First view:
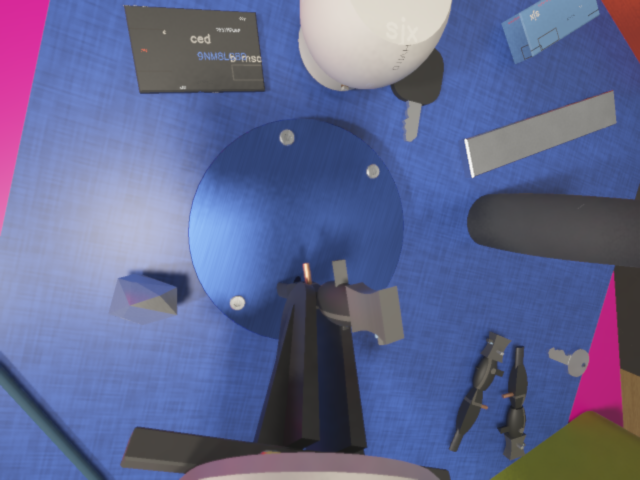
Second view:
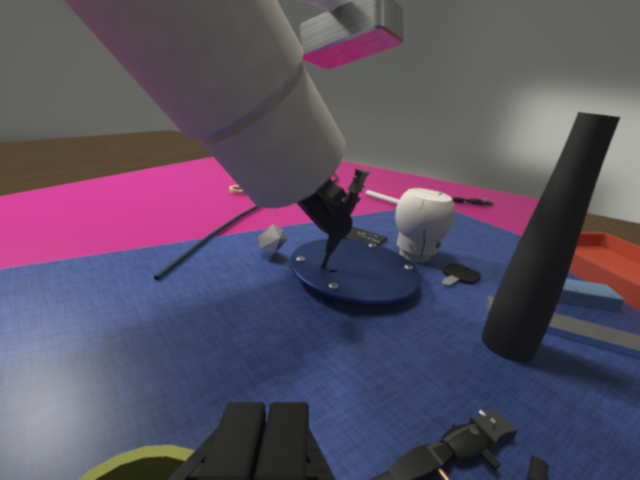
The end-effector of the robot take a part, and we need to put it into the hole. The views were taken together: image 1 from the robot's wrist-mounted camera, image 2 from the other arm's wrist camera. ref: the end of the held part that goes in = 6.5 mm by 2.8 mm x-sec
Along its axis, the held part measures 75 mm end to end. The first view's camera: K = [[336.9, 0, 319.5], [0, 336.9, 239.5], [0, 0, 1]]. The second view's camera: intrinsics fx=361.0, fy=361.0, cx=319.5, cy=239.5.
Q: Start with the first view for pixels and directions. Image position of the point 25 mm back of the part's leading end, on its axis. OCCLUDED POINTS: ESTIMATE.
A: (304, 294)
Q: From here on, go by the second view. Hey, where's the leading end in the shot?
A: (323, 266)
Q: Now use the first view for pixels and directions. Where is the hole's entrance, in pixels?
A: (297, 283)
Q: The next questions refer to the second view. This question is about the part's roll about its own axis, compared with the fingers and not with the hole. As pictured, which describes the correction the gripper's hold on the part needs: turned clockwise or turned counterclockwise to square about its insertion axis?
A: It needs to be turned clockwise.
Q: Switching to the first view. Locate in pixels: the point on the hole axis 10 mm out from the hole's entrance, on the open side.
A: (303, 289)
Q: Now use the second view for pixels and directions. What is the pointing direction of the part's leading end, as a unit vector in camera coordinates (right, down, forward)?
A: [-0.35, 0.87, 0.35]
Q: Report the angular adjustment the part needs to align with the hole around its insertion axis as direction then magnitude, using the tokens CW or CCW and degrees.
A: CW 23.1
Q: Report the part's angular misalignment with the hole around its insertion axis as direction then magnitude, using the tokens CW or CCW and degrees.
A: CCW 23.1
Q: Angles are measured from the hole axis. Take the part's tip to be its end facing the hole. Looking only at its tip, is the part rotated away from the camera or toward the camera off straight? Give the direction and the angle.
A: Toward the camera, 2.6°
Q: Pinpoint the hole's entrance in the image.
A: (333, 270)
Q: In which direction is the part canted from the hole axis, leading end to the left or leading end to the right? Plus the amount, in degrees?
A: Left, 13.5°
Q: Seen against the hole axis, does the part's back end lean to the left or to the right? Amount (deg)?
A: Right, 13.5°
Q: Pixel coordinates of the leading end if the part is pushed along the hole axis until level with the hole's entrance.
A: (323, 267)
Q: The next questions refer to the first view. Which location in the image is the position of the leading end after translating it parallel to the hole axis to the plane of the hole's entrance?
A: (279, 289)
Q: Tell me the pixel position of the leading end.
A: (279, 289)
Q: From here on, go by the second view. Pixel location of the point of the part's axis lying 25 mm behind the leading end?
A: (335, 236)
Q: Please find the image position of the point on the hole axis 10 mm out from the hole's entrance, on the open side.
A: (335, 258)
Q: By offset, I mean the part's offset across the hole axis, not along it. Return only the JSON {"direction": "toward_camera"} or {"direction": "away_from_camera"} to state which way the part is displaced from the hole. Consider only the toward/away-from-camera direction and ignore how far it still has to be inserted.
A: {"direction": "away_from_camera"}
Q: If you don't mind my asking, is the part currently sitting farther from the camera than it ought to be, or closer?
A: farther
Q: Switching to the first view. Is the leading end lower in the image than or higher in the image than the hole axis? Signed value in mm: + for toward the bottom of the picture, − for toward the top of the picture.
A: 2
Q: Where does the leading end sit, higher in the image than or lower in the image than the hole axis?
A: Lower
